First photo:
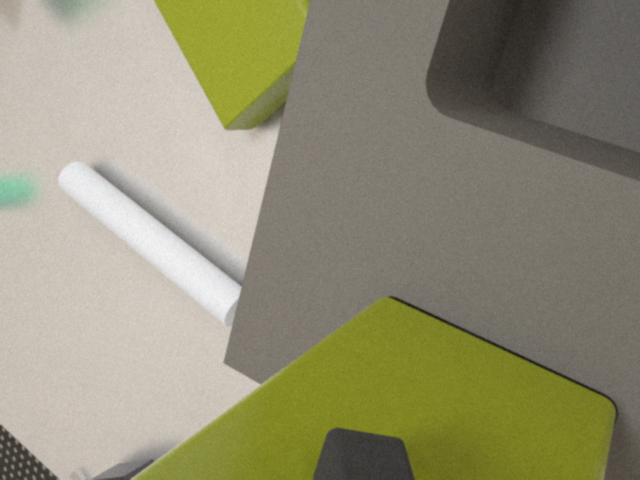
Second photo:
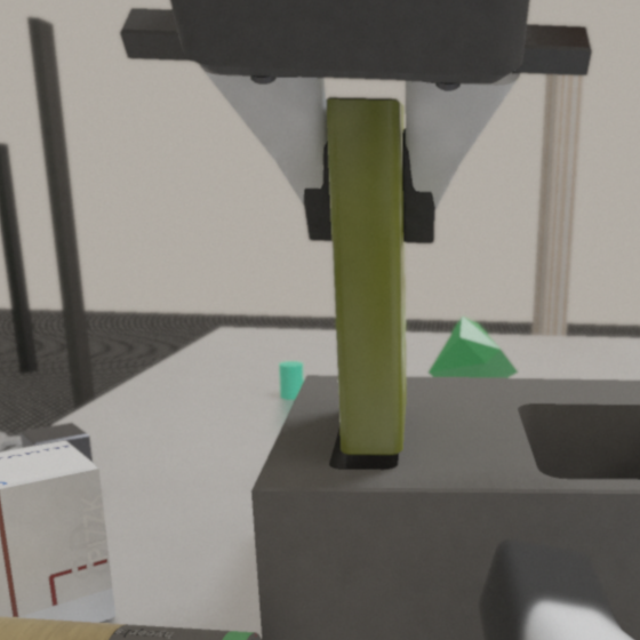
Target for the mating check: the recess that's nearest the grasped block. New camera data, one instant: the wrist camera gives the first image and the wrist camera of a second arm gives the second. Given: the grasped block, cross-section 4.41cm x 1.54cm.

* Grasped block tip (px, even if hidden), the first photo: (476,380)
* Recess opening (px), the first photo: (478,382)
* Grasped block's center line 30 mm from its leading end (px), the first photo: (419,465)
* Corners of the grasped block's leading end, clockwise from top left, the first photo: (381,295), (616,404), (581,473), (360,359)
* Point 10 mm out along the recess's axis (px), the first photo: (462,404)
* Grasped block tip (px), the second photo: (376,422)
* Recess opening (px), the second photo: (368,434)
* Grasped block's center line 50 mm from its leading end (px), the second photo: (372,235)
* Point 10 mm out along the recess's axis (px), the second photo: (368,400)
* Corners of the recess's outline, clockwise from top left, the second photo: (345,405), (402,406), (397,470), (327,469)
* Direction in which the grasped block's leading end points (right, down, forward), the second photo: [-0.02, 0.93, 0.35]
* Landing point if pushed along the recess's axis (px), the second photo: (376,434)
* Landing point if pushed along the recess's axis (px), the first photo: (482,372)

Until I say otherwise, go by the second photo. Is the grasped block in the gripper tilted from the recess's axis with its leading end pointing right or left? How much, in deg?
Right, 1°

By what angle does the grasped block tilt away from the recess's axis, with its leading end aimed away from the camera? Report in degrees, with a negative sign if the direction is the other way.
0
